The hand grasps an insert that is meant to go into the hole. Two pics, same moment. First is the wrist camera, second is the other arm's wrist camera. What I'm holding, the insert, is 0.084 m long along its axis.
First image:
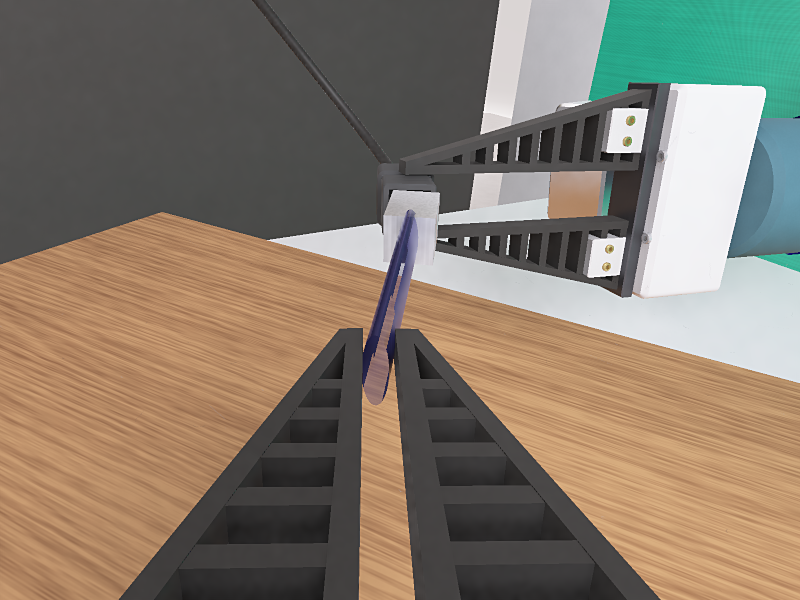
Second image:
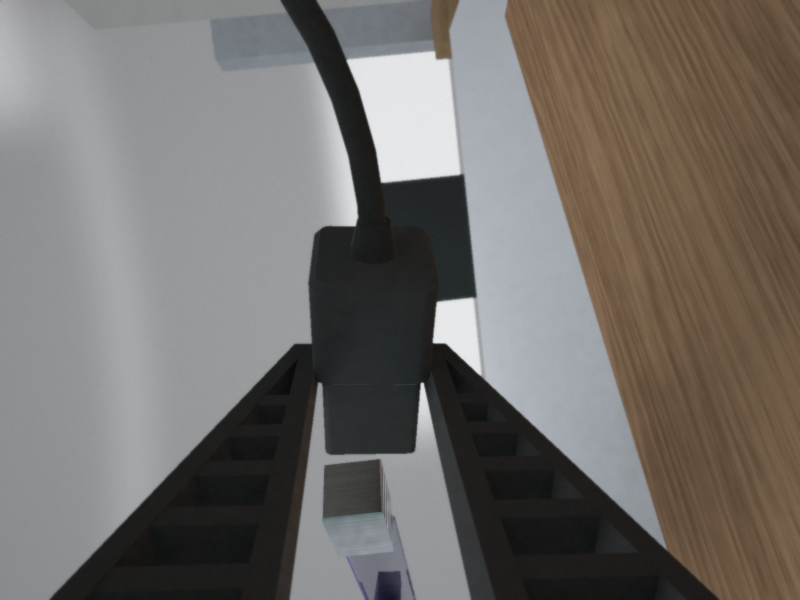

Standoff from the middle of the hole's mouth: 21.9 mm
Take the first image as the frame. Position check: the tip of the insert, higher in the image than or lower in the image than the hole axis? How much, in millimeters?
4.1 mm higher
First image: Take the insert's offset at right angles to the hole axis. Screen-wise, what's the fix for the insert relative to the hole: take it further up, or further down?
Take it further down on the screen.
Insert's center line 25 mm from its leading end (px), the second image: (367, 531)
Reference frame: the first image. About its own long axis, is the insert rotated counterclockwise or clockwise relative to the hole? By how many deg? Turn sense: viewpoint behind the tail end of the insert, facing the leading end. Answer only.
0°
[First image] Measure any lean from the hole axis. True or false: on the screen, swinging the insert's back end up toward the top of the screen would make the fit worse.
False
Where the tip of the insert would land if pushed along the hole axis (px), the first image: (411, 199)
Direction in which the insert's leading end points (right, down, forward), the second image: [-0.11, -0.69, -0.71]
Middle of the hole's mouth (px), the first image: (409, 210)
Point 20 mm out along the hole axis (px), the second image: (368, 480)
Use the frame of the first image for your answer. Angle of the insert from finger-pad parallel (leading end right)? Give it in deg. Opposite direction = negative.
9
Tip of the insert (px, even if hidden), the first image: (415, 212)
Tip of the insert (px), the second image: (351, 487)
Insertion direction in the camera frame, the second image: [0.04, -0.81, -0.58]
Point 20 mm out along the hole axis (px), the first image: (413, 223)
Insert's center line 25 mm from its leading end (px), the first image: (407, 245)
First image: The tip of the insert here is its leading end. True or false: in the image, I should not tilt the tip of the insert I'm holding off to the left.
False
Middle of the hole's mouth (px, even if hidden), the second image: (370, 421)
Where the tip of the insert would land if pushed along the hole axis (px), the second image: (351, 423)
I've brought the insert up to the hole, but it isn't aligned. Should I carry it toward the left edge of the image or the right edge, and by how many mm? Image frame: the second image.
The right edge, 4.1 mm
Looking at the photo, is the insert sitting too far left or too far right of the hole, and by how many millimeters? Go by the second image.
Too far left, 4.1 mm
